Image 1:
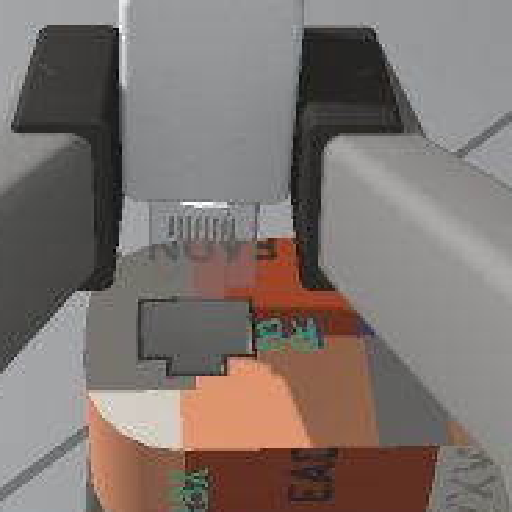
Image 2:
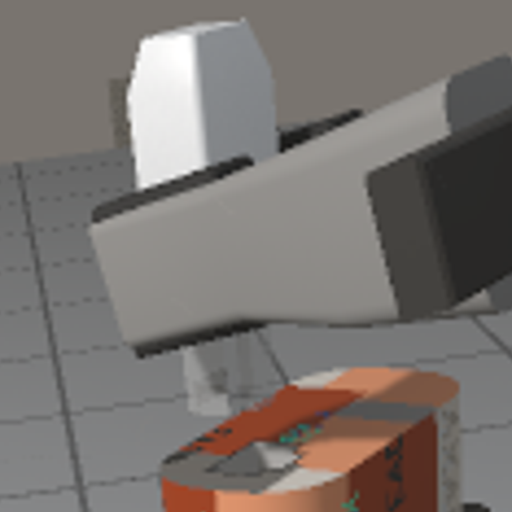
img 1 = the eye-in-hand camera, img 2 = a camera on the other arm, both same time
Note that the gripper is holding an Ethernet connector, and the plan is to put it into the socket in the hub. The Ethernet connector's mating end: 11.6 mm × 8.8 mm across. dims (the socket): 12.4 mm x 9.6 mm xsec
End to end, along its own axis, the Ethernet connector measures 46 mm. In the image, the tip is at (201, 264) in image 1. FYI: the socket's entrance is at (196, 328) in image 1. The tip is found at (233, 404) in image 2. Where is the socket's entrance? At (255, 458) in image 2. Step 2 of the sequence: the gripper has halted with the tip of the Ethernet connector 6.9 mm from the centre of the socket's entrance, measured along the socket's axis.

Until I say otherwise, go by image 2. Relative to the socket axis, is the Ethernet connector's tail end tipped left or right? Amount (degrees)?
1° left

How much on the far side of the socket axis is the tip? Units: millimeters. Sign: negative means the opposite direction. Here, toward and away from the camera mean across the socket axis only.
2.3

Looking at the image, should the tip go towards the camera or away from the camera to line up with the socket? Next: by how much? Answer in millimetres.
2.3 mm towards

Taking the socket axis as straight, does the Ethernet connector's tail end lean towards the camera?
No

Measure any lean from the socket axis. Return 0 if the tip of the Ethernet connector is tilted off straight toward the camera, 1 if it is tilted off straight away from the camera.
0
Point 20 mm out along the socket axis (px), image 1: (196, 205)
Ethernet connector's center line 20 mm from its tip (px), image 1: (206, 130)
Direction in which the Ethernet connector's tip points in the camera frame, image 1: [-0.03, 0.84, 0.55]
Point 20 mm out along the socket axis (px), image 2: (243, 308)
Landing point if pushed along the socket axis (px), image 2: (237, 454)
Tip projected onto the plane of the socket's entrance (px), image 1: (201, 304)

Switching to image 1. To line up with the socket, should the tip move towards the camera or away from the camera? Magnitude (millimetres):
3.3 mm towards
